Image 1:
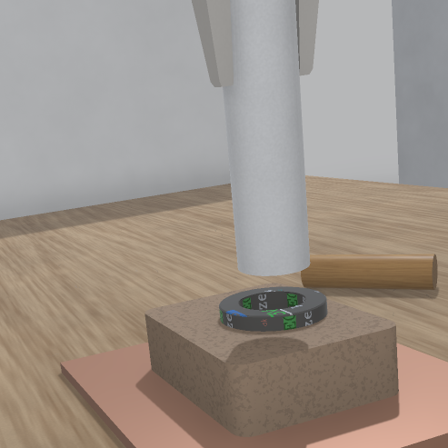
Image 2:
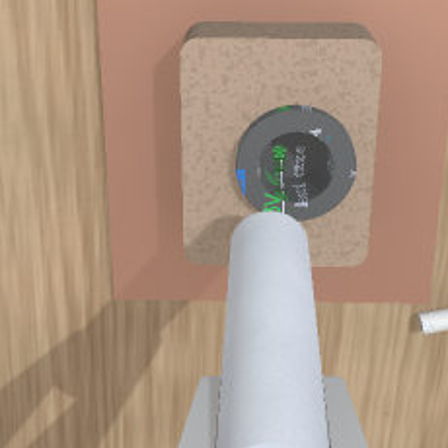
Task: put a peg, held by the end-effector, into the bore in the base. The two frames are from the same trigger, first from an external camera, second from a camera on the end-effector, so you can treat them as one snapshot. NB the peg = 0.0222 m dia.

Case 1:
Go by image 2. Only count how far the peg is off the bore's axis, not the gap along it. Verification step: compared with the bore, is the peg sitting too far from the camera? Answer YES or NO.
YES

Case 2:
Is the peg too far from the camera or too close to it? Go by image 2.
Too far from the camera, by 16.1 mm.

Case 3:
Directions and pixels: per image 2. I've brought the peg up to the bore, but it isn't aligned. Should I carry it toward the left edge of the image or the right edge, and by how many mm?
The right edge, 10.1 mm

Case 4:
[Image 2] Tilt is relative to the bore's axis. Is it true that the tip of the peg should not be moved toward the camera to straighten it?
Yes
